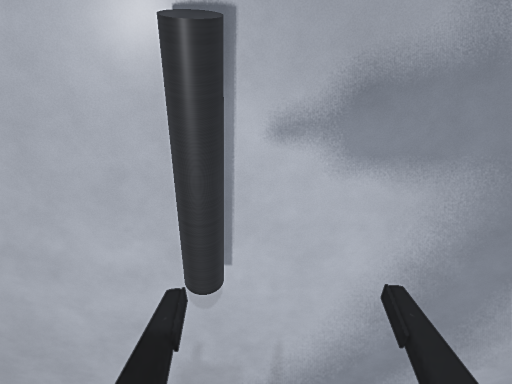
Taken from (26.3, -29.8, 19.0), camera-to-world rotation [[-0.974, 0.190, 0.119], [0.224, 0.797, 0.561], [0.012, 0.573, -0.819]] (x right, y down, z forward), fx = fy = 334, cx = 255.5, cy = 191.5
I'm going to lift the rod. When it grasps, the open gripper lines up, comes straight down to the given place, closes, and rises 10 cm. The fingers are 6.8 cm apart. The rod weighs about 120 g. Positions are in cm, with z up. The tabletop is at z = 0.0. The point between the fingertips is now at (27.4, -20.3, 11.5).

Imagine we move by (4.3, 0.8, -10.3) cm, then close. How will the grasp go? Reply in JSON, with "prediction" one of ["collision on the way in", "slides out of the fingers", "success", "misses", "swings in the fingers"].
{"prediction": "success"}
